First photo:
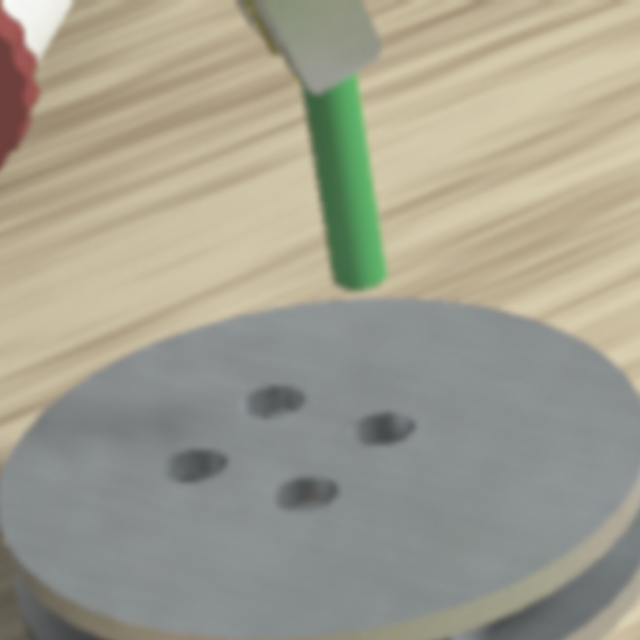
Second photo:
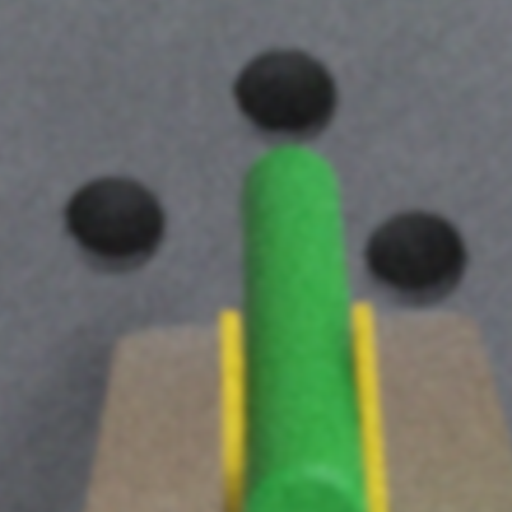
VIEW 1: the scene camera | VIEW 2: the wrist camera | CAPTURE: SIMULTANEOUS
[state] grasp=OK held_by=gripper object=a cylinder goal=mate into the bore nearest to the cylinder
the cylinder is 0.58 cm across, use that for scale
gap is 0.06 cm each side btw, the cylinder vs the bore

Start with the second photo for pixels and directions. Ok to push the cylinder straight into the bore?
Yes. It's lined up and straight, so slide it straight in.
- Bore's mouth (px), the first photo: [382, 429]
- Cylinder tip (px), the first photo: [360, 280]
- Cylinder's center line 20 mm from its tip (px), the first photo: [332, 103]
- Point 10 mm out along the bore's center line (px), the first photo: [370, 346]
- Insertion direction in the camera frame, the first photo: [0.04, 0.79, 0.61]
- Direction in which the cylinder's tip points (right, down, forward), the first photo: [0.04, 0.79, 0.61]
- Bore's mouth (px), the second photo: [284, 98]
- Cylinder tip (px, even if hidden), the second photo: [289, 190]
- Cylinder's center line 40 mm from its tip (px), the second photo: [304, 487]
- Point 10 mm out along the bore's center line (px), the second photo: [287, 148]
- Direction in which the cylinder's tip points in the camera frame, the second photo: [-0.04, -0.21, 0.98]
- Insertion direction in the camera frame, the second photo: [-0.04, -0.21, 0.98]
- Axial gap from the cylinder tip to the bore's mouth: 17.8 mm
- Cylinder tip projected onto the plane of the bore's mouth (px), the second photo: [284, 97]
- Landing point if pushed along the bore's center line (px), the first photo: [383, 428]
